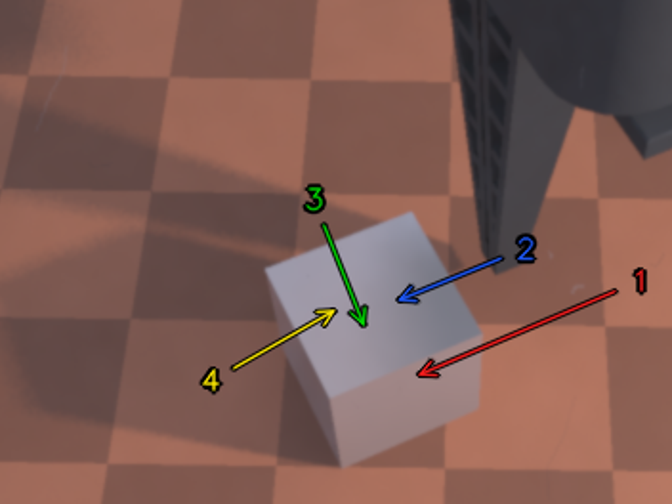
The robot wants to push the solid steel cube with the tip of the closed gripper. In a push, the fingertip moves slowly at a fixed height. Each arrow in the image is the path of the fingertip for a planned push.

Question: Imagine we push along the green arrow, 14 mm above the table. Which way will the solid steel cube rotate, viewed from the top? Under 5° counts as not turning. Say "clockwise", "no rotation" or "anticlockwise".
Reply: no rotation
